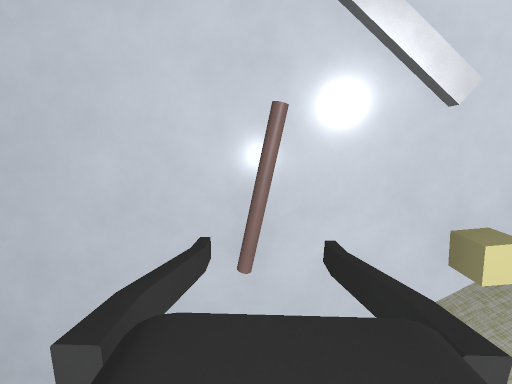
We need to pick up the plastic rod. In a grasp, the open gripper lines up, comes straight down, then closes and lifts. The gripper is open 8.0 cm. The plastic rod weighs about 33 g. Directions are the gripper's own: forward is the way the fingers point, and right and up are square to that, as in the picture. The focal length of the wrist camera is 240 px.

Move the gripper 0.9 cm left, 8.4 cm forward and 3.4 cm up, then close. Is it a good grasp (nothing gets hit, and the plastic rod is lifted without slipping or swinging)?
Yes

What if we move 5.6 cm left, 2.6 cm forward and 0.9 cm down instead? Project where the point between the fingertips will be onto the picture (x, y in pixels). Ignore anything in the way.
(196, 244)

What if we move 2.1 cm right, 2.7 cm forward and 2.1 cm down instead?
(290, 259)

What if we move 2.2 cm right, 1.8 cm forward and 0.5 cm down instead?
(294, 246)

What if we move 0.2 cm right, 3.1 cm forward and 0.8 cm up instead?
(268, 224)
